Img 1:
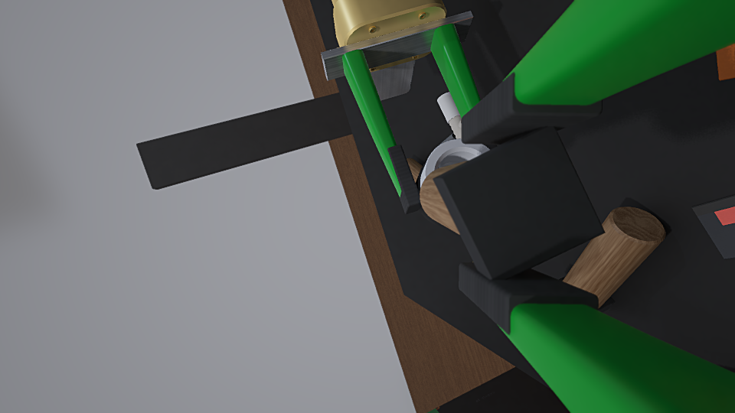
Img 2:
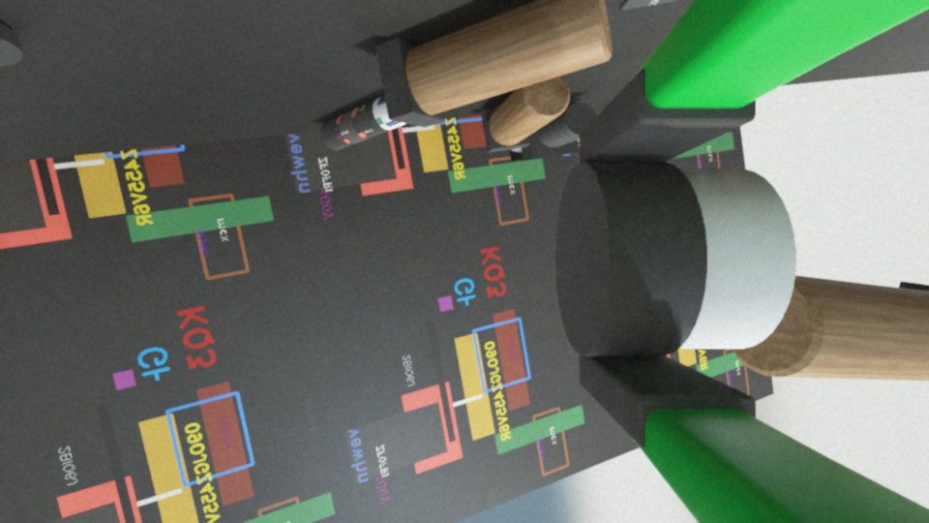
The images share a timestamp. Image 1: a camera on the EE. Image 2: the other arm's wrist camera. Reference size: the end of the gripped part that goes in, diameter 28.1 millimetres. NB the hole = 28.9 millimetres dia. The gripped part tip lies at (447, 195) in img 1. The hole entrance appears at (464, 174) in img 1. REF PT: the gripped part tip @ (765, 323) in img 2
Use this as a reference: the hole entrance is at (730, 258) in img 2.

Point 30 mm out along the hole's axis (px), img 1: (480, 153)
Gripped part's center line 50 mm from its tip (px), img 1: (477, 199)
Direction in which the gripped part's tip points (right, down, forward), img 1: [0.03, -0.05, 1.00]
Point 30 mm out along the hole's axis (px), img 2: (851, 258)
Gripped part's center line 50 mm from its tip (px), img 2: (887, 332)
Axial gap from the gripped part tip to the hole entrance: 17 mm
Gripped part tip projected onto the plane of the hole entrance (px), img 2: (704, 323)
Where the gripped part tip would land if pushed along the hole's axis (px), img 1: (441, 203)
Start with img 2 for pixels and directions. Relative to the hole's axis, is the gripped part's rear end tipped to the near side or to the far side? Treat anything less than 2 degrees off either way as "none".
Far side
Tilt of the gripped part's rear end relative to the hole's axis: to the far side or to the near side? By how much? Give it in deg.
Far side, 17 degrees
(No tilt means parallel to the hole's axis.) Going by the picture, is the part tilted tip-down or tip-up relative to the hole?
tip-up
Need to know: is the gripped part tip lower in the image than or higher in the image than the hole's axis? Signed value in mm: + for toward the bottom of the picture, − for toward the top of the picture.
17
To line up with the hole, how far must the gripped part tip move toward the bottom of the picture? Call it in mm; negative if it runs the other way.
-17
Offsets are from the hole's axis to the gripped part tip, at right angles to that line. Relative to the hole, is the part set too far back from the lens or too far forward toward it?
Too far back from the lens, 13 mm.
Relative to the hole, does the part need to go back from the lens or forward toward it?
Forward toward the lens, 13 mm.
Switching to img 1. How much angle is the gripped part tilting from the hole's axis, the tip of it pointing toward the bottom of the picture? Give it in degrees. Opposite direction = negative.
-18
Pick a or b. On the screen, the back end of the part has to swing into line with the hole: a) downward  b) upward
b
